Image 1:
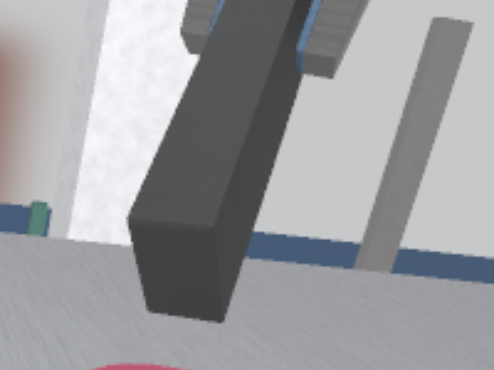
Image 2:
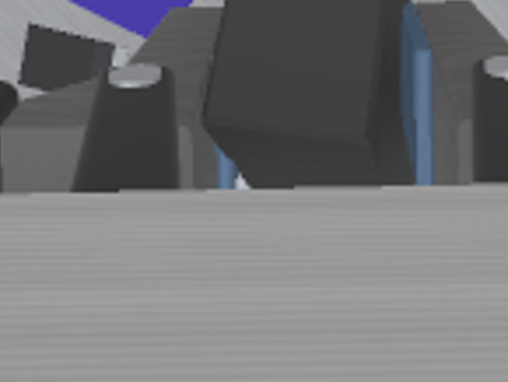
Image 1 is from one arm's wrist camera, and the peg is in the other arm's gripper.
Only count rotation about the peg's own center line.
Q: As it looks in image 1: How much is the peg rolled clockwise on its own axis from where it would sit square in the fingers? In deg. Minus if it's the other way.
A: -9.9

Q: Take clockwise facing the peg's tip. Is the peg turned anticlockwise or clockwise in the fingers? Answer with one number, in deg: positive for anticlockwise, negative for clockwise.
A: 9.9

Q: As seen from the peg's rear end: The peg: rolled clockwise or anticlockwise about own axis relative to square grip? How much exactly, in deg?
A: 9.9° clockwise

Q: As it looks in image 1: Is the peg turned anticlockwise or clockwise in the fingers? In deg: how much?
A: 9.9° anticlockwise
